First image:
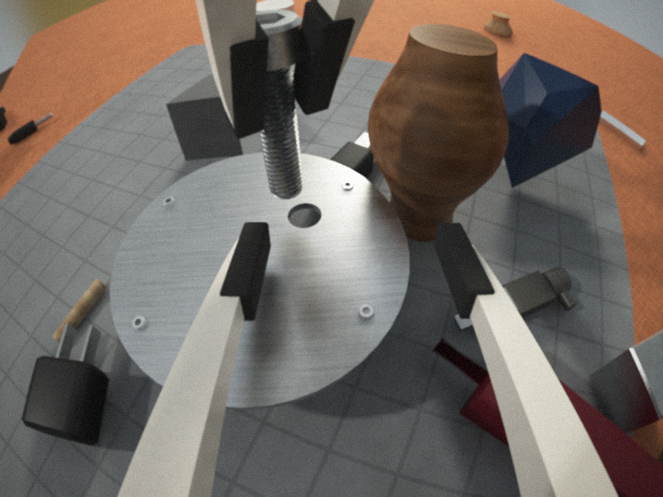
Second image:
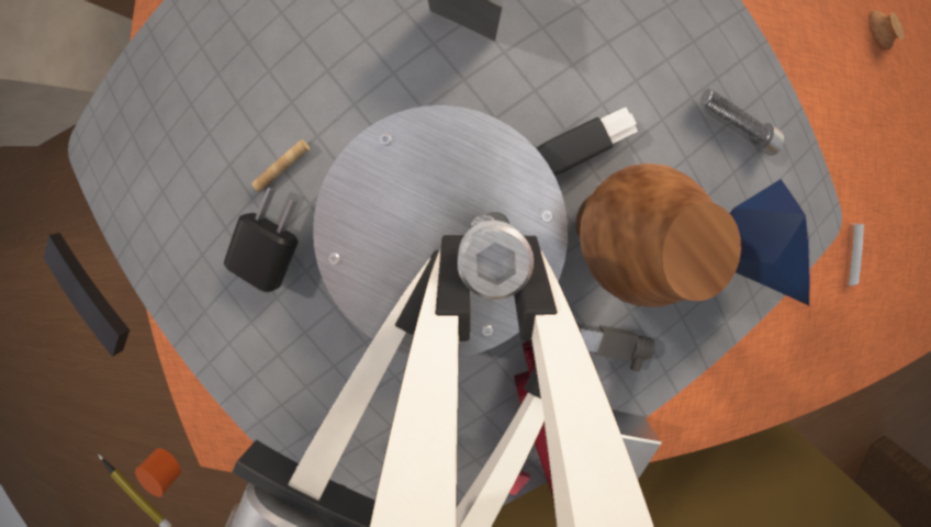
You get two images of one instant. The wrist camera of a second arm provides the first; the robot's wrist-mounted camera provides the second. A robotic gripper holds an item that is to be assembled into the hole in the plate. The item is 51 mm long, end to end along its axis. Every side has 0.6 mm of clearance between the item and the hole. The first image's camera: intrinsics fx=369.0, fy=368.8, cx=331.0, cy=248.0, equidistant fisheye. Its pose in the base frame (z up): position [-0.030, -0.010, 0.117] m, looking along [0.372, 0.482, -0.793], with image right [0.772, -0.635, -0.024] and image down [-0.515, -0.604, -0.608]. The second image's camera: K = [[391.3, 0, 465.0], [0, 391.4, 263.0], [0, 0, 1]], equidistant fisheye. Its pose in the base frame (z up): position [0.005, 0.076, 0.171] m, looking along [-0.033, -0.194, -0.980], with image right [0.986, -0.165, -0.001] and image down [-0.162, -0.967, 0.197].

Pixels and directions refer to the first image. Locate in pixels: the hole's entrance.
(304, 215)
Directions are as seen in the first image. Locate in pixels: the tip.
(286, 188)
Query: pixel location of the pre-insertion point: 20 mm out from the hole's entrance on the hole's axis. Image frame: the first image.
(299, 167)
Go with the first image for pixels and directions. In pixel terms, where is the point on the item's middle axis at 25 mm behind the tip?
(276, 118)
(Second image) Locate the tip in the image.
(484, 229)
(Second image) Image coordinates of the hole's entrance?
(495, 226)
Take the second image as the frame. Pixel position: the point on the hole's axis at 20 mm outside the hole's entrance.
(499, 233)
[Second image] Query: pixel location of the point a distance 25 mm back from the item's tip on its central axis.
(488, 242)
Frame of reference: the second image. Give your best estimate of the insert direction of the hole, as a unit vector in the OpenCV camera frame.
[0.00, -0.20, 0.98]
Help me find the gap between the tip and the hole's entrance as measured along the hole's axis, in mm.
14 mm
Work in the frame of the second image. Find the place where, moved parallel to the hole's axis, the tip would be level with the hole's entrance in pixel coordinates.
(482, 225)
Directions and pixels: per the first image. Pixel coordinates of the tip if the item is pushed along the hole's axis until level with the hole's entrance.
(291, 219)
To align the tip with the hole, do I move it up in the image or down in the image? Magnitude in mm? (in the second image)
Down, 1 mm
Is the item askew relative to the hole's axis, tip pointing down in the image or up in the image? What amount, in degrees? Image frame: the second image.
Up, 1°
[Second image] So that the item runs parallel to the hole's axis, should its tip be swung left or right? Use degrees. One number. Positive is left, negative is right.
0
